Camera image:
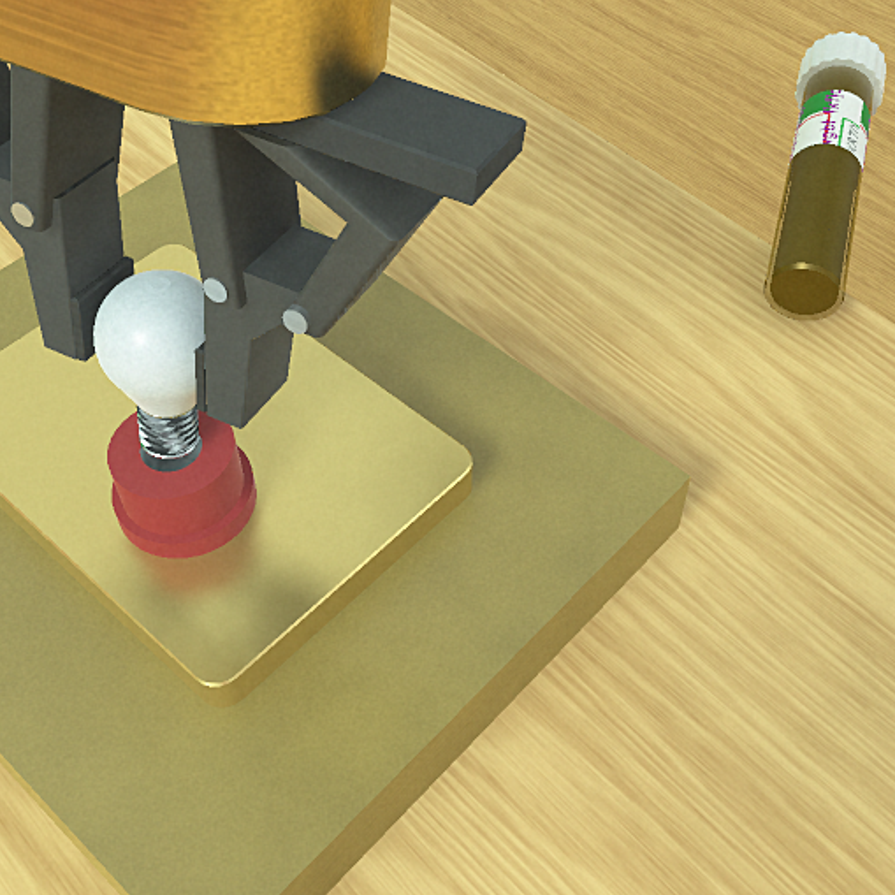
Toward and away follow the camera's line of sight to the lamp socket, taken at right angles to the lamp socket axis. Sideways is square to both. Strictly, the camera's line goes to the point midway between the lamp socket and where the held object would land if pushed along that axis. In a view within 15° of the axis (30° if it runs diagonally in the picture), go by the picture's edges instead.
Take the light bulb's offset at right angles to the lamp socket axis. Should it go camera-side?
Yes.
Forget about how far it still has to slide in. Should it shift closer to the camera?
Yes
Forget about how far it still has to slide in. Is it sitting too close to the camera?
No
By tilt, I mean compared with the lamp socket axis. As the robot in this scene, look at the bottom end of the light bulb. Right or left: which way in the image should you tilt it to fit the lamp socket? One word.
right
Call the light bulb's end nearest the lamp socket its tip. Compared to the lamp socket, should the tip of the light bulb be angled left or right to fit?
Right.
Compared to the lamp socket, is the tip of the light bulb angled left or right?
Left.
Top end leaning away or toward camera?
away
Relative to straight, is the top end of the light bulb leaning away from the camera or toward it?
It leans 5 degrees away from the camera.
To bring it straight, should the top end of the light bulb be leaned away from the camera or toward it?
Lean it 5 degrees toward the camera.
